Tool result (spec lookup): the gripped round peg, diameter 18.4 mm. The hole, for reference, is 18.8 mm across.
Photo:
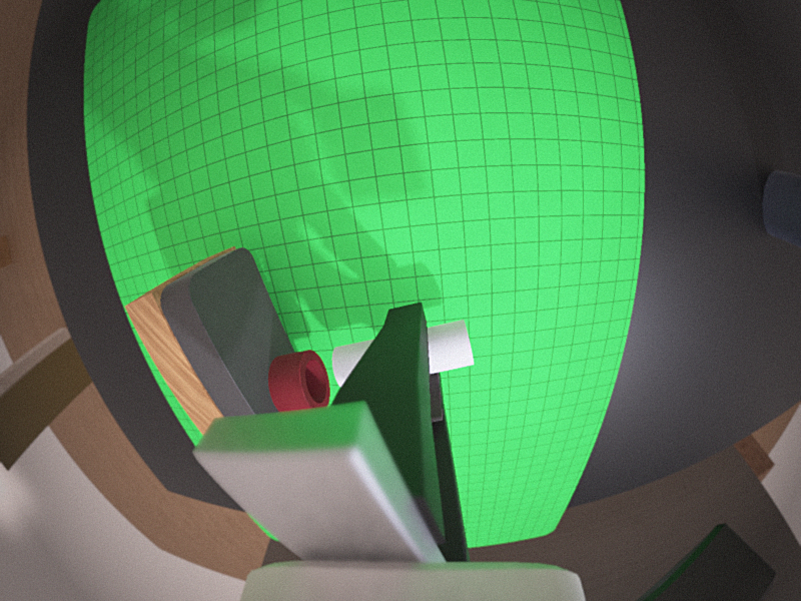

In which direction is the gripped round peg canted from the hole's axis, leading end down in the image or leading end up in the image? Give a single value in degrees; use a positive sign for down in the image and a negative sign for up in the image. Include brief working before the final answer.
Leading end at (341, 367)
50 mm back along its center line: (458, 344)
If it were straight, that would be at (458, 343)
The difference has a component of 0.9 px down in the image
At about 2.5 px/mm, that's 0.9 / 2.5 = 0.4 mm
Its back end leans asin(0.4 / 50) = 0° that way
Answer: 0
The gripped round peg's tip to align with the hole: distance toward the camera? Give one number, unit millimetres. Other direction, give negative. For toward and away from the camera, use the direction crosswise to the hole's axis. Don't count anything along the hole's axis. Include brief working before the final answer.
Leading end at (341, 367), hole at (316, 381)
Gap along the axis ≈ 10.1 mm
Pushed straight in, it lands at (320, 371)
Its miss has a component of 5.5 px away from the camera
Scale that way ≈ 1.01 px/mm
Offset = 5.5 / 1.01 = 5.4 mm
Answer: 5.4
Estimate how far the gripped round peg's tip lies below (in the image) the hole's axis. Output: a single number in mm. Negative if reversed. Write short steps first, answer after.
Leading end at (341, 367), hole at (316, 381)
Gap along the axis ≈ 10.1 mm
Pushed straight in, it lands at (320, 371)
Its miss has a component of 8.7 px up in the image
Scale that way ≈ 2.34 px/mm
Offset = 8.7 / 2.34 = 3.7 mm
Answer: -3.7
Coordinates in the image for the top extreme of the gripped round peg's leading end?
(337, 346)
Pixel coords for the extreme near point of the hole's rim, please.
(306, 383)
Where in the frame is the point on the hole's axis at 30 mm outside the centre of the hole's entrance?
(384, 368)
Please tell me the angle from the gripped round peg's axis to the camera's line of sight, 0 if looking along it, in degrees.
69°
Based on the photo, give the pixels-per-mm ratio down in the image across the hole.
2.4
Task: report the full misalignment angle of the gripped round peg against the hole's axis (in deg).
1°
